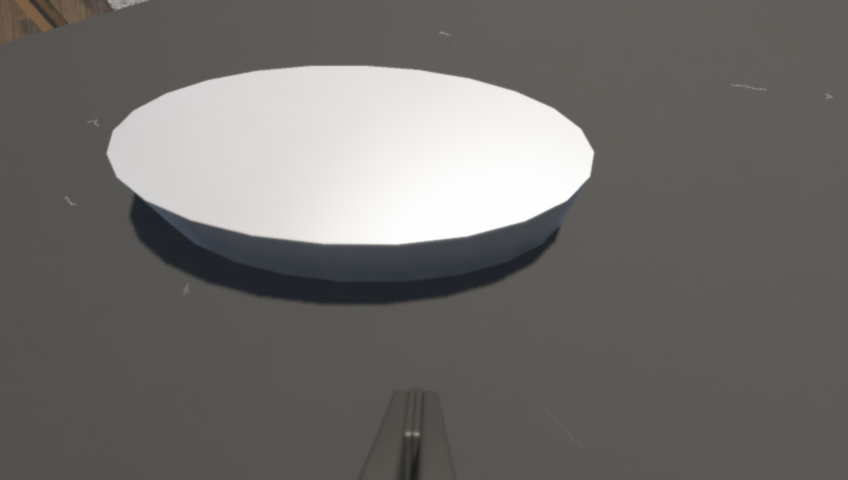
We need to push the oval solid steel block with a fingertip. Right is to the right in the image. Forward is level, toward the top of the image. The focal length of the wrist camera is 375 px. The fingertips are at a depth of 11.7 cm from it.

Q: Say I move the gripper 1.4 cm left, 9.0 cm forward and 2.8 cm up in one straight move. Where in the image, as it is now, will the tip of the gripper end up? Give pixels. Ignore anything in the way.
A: [378, 129]

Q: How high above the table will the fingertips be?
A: 3.6 cm

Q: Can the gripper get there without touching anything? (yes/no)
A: no
